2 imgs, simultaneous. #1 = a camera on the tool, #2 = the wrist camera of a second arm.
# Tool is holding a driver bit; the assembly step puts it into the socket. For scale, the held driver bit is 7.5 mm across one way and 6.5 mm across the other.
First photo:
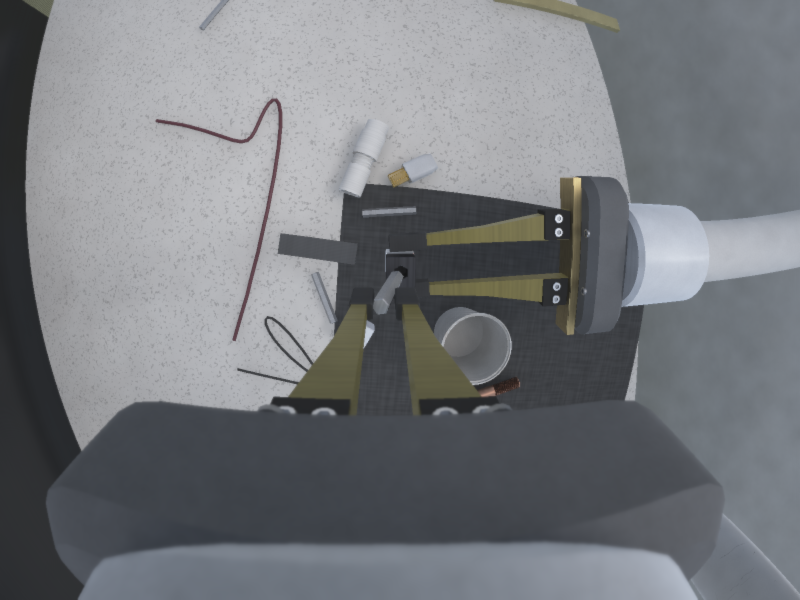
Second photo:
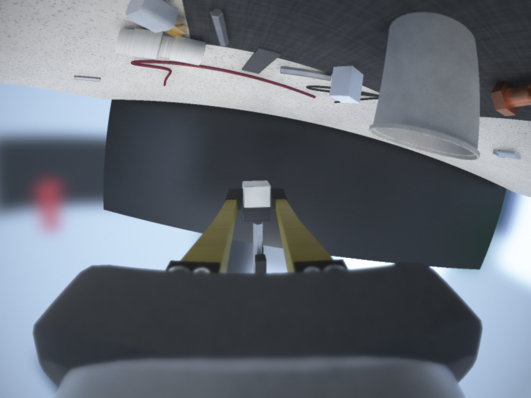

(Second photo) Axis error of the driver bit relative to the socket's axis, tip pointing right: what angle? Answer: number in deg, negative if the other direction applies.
1

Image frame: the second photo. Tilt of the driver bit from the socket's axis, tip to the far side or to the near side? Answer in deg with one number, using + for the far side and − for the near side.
-10

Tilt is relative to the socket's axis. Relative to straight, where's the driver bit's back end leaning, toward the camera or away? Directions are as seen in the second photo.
It's leaning away from the camera.

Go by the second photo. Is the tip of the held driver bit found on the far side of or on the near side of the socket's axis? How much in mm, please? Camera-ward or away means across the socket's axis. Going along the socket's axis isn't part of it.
2 mm to the far side

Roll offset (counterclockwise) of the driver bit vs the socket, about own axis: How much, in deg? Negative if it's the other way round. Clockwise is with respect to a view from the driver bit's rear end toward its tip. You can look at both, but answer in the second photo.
-19

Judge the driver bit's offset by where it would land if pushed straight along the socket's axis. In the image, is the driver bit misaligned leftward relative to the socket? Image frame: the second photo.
No

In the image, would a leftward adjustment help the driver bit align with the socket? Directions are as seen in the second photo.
Yes
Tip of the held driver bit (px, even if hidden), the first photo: (396, 277)
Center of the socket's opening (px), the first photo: (400, 272)
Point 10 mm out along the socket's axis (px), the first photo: (401, 277)
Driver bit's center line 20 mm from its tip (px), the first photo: (390, 287)
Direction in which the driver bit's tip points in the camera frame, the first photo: [0.15, -0.31, 0.94]
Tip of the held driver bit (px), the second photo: (258, 221)
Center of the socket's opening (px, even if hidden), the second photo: (256, 217)
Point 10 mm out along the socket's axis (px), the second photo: (256, 231)
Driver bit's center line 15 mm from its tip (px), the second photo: (257, 238)
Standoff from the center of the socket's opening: 4 mm
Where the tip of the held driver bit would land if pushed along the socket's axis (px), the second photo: (258, 216)
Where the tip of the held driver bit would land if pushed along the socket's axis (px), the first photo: (396, 275)
